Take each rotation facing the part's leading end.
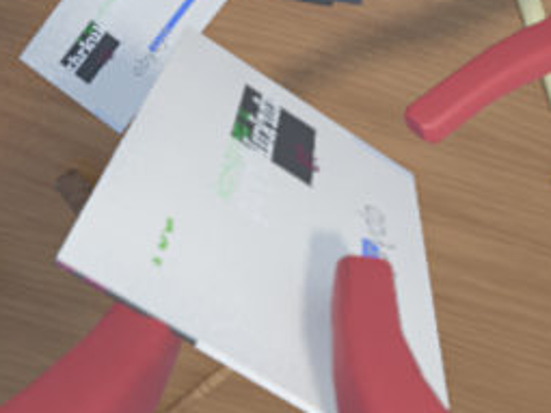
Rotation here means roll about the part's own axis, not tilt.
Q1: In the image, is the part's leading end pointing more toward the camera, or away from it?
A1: away

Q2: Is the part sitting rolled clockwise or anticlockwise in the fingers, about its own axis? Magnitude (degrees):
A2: anticlockwise, 28°

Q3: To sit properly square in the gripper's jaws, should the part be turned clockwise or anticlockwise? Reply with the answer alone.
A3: clockwise
